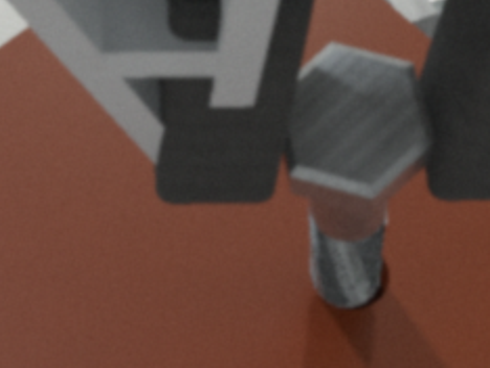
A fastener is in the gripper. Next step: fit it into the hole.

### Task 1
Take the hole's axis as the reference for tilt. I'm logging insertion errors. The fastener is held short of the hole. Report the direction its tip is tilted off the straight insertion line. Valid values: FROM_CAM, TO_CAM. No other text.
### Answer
FROM_CAM
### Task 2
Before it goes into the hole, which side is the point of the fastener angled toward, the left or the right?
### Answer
It's angled toward the right.
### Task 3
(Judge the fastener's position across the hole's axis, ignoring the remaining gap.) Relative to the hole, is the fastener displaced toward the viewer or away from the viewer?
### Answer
Toward the viewer
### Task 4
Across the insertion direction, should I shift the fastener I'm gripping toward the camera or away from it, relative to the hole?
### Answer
I should shift it away from the camera.
